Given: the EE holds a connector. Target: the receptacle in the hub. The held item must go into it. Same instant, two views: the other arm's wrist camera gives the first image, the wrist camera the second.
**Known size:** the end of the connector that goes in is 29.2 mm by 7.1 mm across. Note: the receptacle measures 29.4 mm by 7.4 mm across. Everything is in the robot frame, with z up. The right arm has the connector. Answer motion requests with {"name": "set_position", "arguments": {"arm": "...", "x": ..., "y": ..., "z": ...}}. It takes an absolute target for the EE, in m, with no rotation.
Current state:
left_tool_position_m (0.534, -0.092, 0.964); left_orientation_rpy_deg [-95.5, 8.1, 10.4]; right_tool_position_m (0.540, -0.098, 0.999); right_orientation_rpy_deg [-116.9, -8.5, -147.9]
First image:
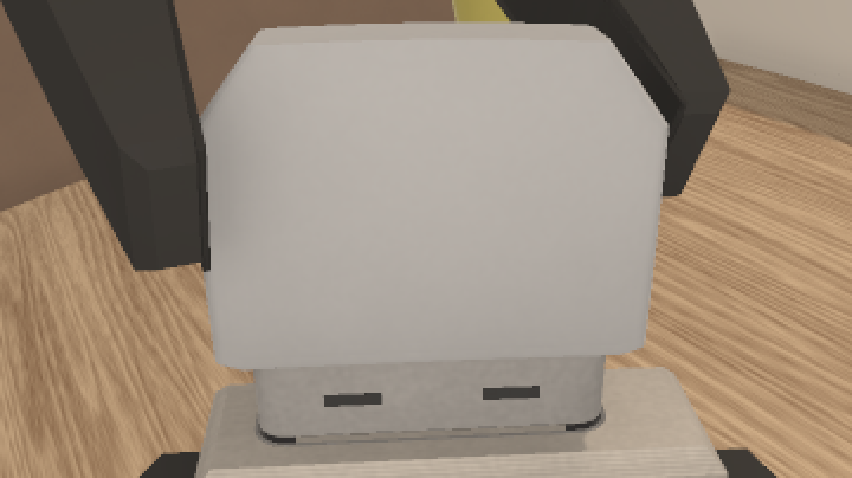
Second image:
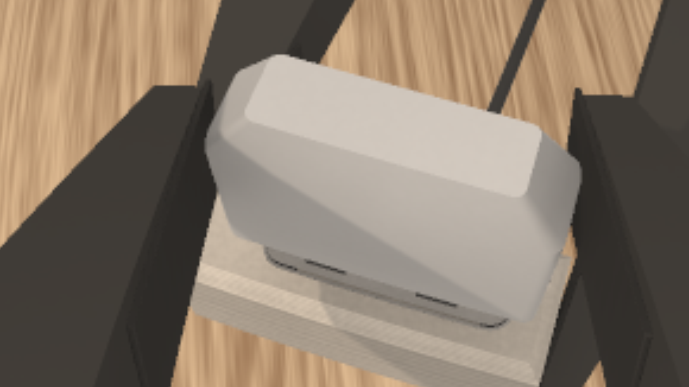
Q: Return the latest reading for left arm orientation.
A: [-95.5, 8.1, 10.4]
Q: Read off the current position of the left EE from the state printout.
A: (0.534, -0.092, 0.964)
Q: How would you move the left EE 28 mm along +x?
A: {"name": "set_position", "arguments": {"arm": "left", "x": 0.562, "y": -0.092, "z": 0.964}}
